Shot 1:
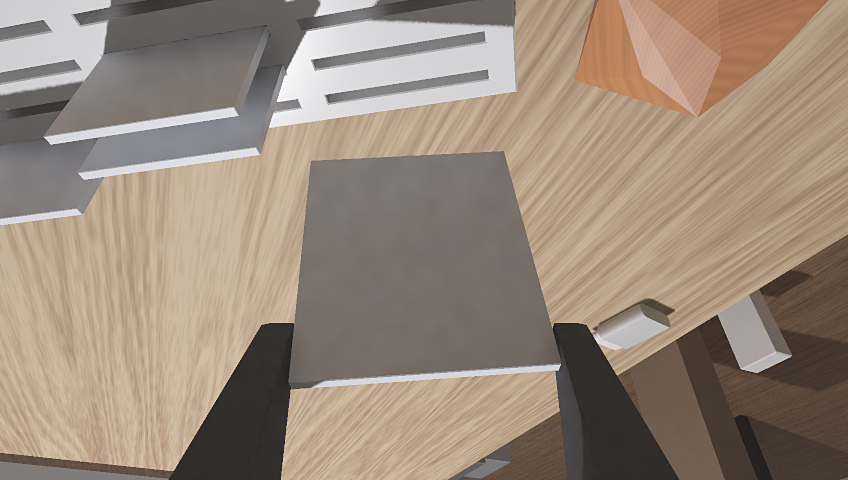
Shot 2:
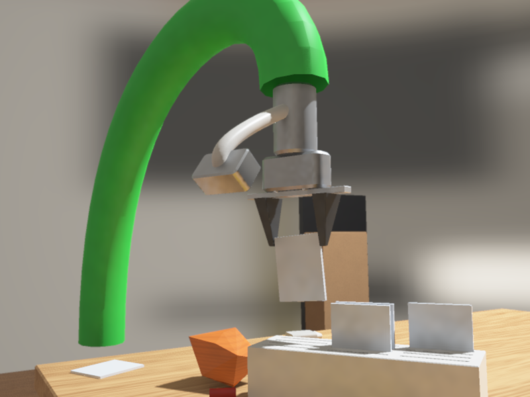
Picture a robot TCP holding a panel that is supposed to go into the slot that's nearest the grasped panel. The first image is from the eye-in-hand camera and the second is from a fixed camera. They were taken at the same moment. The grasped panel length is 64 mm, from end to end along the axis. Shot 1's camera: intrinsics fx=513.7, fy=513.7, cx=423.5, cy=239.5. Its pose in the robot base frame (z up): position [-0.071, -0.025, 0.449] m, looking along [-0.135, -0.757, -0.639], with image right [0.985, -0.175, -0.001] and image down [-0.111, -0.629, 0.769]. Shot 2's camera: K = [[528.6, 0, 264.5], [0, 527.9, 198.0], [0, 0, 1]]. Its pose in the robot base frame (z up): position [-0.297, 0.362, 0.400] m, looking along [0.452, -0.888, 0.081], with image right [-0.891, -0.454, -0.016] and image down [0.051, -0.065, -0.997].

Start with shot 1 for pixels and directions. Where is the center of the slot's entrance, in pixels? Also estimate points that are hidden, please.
[406, 87]

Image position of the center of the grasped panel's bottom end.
[408, 159]

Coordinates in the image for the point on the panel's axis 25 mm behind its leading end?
[414, 226]

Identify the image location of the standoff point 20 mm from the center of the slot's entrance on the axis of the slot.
[404, 126]

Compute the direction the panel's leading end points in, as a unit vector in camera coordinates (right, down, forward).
[-0.08, -0.76, 0.65]

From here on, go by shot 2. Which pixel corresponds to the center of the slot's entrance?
[305, 339]

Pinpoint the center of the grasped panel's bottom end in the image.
[302, 301]

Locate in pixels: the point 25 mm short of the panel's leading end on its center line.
[300, 275]

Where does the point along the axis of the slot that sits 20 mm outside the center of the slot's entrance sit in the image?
[305, 318]

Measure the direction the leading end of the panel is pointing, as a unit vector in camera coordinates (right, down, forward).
[0.08, 0.99, -0.12]

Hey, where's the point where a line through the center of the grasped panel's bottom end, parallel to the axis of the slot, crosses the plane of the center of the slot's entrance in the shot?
[303, 339]

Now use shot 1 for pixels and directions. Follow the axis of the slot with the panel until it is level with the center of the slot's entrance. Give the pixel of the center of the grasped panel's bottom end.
[410, 83]

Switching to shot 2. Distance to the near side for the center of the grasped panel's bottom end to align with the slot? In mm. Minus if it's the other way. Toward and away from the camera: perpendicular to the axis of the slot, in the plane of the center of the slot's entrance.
0

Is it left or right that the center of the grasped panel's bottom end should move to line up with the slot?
right

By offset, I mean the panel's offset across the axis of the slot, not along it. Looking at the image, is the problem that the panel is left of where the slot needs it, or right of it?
It's left of it.

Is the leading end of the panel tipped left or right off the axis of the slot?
right

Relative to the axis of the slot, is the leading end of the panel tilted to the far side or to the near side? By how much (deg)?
near side, 1.8°

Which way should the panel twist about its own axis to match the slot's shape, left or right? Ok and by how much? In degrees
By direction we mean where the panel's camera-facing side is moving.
right, 10.1°
